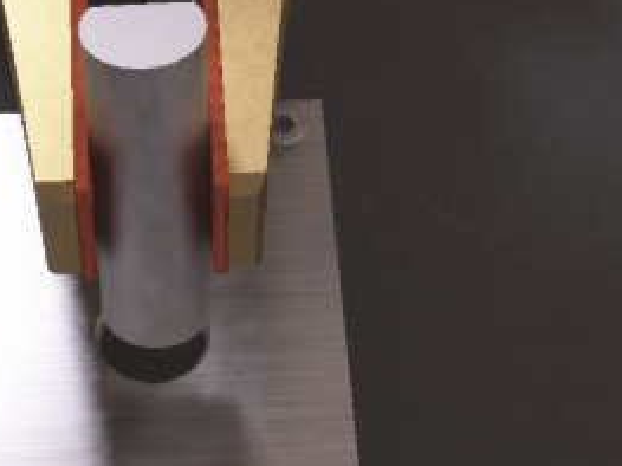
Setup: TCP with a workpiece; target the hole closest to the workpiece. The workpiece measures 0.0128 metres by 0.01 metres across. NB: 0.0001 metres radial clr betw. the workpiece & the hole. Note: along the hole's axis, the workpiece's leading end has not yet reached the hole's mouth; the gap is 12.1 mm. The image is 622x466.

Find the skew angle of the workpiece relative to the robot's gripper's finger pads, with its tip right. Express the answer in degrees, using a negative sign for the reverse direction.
+1
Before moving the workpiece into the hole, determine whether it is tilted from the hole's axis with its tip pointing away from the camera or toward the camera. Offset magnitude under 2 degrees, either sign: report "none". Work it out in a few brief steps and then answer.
If it were straight, the workpiece would be seen about 35° from end-on
It's seen about 44° from end-on
Its rear end leans 44 - 35 = 9° away from the camera, so its tip points toward the camera
Answer: Toward
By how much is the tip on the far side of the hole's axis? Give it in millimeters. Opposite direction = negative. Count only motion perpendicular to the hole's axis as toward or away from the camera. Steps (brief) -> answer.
Tip at (157, 306), hole at (152, 335)
Gap along the axis ≈ 12.1 mm
Pushed straight in, it lands at (160, 363)
Its miss has a component of 29.2 px toward the camera
Scale that way ≈ 6.91 px/mm
Offset = 29.2 / 6.91 = 4.2 mm
Answer: -4.2
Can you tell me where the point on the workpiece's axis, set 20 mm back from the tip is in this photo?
(150, 178)
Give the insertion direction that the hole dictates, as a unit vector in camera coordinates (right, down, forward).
[0.04, 0.54, 0.84]
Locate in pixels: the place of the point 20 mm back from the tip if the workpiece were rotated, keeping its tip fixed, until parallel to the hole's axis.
(153, 200)
